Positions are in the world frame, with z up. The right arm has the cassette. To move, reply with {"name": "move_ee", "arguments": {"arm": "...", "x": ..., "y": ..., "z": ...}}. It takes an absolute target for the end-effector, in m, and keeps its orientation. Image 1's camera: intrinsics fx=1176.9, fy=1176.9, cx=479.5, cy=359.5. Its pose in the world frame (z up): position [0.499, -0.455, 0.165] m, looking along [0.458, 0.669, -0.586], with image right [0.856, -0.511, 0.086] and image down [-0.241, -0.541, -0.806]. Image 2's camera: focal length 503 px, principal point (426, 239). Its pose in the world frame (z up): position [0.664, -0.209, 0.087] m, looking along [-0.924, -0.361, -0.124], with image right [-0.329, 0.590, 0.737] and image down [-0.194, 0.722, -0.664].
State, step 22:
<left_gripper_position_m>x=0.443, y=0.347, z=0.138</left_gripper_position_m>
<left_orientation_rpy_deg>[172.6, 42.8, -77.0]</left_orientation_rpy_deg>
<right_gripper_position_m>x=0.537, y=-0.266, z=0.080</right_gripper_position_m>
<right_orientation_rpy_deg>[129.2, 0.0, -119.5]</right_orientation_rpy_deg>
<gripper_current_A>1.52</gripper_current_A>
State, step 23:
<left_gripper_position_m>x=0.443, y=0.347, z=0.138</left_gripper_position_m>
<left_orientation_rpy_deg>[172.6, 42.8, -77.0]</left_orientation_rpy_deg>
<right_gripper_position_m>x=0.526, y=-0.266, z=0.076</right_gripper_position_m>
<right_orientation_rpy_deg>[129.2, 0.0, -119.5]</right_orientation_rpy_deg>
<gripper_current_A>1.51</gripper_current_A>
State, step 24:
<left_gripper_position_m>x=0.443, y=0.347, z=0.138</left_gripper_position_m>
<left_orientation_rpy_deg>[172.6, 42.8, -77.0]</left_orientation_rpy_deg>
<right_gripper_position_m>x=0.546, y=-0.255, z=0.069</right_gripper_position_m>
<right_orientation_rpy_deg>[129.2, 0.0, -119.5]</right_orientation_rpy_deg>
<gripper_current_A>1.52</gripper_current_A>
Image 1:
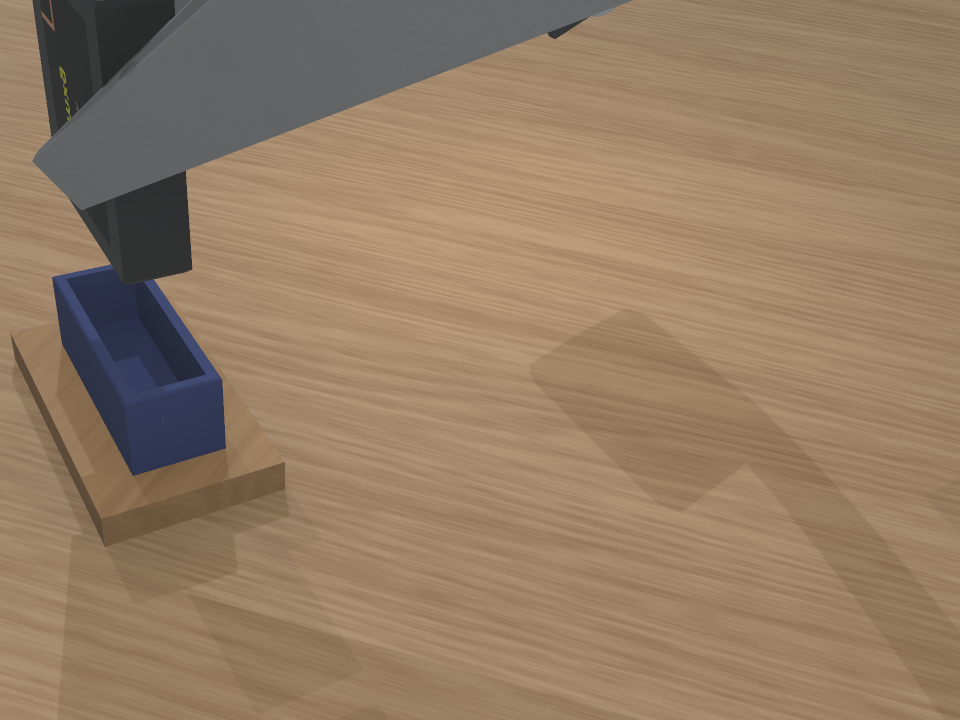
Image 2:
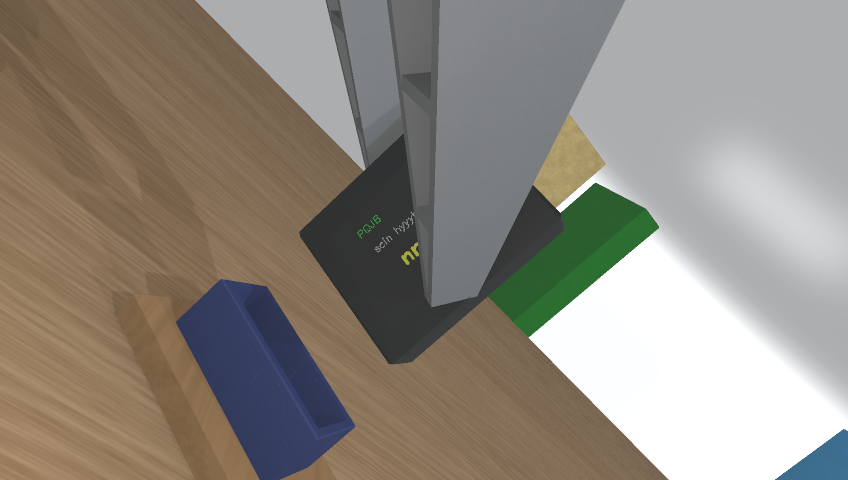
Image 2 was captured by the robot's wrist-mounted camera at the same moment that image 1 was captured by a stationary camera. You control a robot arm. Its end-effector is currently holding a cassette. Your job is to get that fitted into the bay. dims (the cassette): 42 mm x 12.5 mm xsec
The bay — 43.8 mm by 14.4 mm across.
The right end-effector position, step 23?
x=0.526, y=-0.266, z=0.076
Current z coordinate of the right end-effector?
0.069 m
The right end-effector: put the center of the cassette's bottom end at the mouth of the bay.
{"name": "move_ee", "arguments": {"arm": "right", "x": 0.546, "y": -0.256, "z": 0.047}}
